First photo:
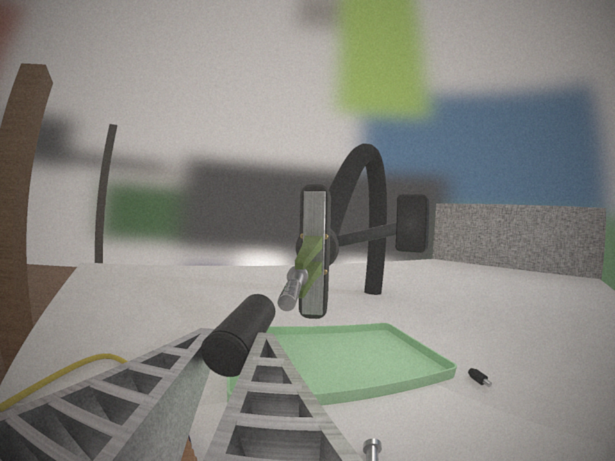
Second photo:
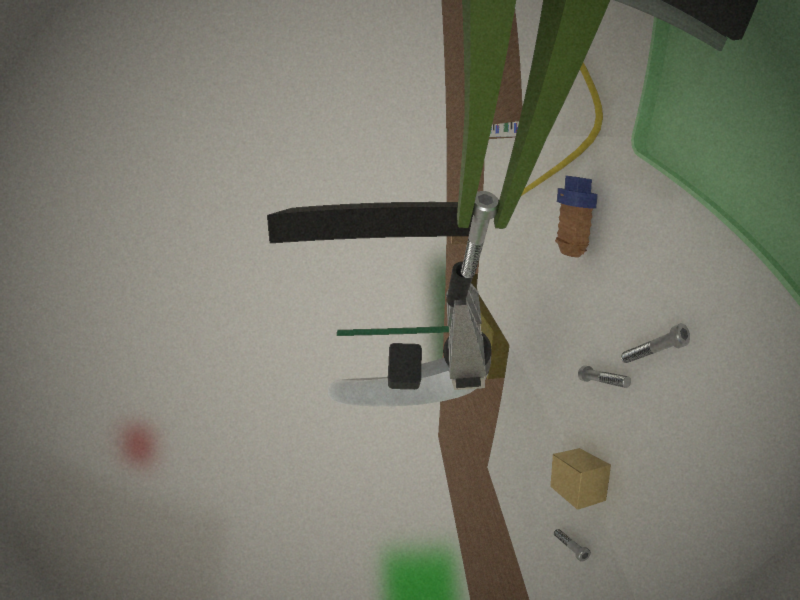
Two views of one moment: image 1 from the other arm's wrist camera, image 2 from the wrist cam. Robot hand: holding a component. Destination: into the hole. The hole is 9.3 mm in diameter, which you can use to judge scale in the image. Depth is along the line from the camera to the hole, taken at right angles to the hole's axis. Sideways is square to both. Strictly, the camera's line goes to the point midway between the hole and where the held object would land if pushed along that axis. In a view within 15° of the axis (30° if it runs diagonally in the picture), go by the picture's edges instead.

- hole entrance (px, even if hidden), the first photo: (258, 310)
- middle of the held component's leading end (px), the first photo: (286, 303)
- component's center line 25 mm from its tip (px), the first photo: (292, 287)
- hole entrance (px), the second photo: (463, 270)
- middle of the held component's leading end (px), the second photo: (468, 272)
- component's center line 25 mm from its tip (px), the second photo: (475, 244)
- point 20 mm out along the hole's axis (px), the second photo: (468, 250)
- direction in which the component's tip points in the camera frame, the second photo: [0.03, 0.48, 0.87]
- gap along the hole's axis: 12 mm
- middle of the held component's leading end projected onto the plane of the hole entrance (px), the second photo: (465, 283)
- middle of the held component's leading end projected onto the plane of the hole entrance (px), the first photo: (281, 312)

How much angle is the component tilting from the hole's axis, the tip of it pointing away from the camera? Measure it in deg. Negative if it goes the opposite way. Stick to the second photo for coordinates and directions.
-1.4

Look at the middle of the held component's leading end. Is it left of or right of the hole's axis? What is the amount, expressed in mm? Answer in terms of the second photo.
3 mm right

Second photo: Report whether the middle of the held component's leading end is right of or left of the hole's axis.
right

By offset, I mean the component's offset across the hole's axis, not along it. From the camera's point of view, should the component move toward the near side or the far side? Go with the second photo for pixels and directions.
Toward the far side.

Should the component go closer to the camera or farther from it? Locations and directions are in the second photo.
Farther
